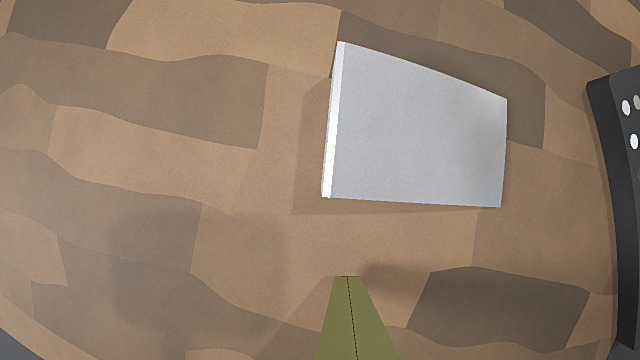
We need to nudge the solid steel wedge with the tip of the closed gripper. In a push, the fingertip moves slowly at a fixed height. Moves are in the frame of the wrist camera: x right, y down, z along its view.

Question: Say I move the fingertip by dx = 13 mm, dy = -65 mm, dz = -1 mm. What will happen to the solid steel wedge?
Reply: It slides, and turns clockwise by about 30° (seen from above).
